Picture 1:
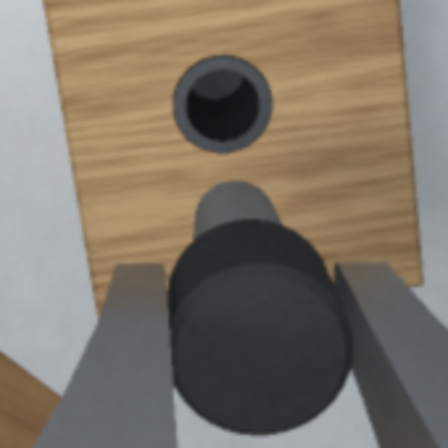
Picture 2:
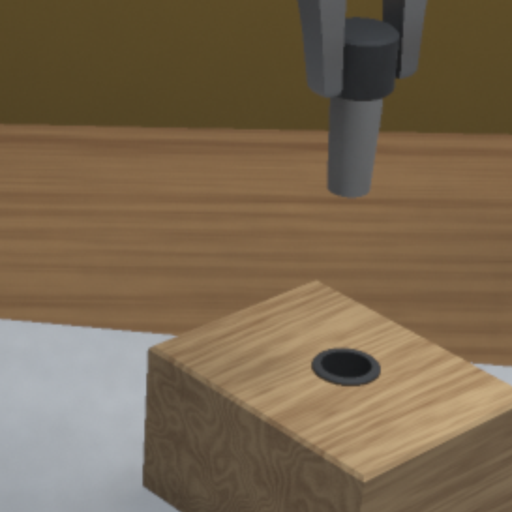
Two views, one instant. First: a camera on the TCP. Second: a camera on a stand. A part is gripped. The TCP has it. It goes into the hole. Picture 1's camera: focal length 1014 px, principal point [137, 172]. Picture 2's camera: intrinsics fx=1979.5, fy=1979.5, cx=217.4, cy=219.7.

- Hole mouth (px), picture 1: [222, 105]
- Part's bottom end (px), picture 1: [234, 219]
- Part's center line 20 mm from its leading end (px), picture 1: [243, 266]
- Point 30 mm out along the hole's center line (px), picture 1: [230, 140]
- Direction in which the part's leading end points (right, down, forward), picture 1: [0.04, -0.26, 0.97]
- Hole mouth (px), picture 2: [346, 364]
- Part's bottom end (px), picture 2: [348, 188]
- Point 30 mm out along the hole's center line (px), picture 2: [355, 271]
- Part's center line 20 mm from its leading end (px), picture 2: [354, 121]
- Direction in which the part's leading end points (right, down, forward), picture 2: [-0.05, 0.89, 0.44]
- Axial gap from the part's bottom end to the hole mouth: 52.8 mm
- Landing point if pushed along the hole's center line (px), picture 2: [333, 353]
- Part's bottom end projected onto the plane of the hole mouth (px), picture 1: [220, 138]
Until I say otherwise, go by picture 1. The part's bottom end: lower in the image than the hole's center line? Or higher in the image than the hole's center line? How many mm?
6.6 mm lower
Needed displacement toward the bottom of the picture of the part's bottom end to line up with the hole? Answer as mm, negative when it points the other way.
-6.6
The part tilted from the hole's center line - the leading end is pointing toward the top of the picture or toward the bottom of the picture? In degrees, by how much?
0.0 deg
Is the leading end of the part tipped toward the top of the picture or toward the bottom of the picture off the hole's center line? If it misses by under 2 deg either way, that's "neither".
neither
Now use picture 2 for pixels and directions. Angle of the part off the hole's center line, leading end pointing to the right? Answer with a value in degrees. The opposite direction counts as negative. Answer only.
0.0
